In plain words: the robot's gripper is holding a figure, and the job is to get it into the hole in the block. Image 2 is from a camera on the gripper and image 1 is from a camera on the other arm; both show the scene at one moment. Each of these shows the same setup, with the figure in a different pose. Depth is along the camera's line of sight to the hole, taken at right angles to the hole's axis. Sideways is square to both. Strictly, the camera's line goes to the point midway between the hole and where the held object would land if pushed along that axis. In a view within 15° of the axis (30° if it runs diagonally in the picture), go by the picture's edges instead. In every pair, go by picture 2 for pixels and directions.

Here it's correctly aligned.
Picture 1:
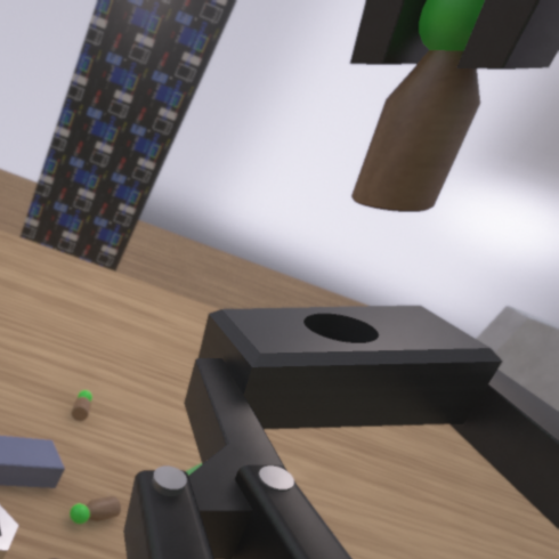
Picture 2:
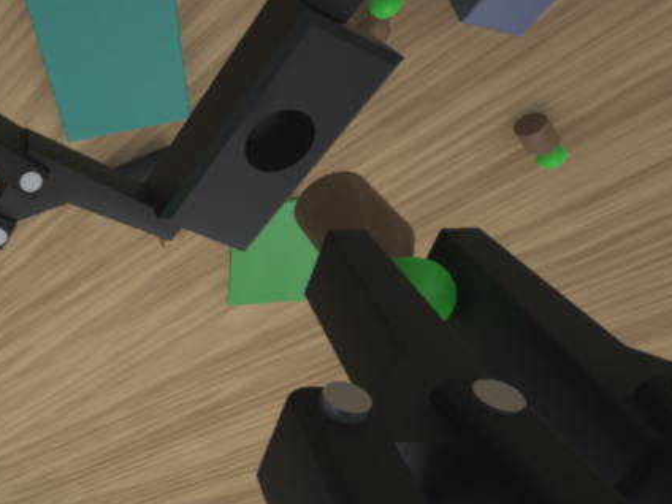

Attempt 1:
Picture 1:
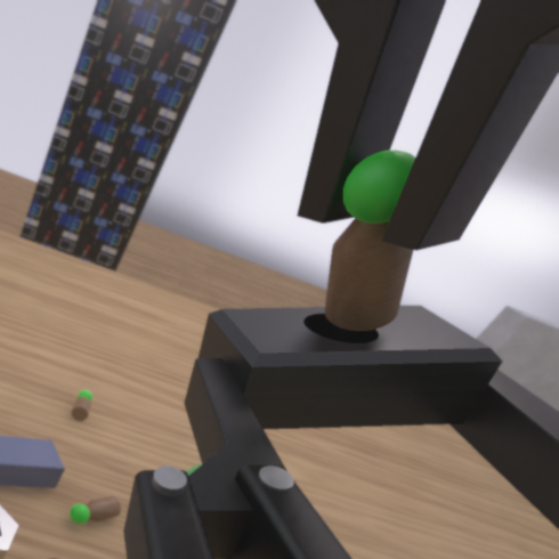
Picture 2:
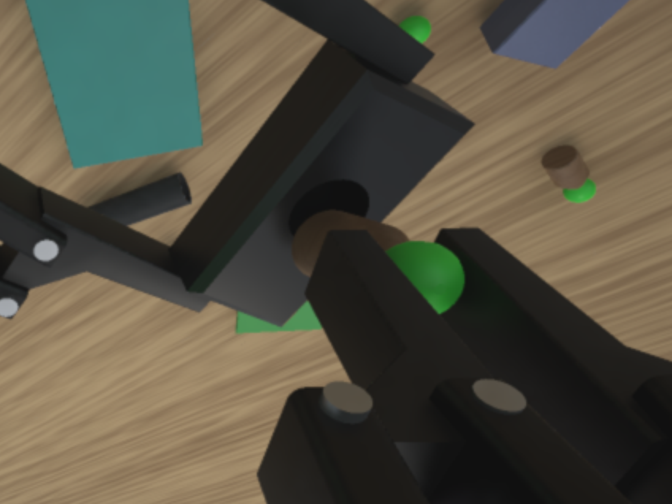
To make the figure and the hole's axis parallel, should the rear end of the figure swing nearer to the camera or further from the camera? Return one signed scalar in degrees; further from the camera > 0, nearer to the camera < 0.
18
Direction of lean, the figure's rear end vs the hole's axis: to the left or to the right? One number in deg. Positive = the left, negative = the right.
-14
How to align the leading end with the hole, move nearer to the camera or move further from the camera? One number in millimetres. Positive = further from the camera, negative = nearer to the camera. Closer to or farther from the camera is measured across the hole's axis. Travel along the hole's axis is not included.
-3.6
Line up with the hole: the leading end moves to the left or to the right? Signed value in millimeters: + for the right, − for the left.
3.2
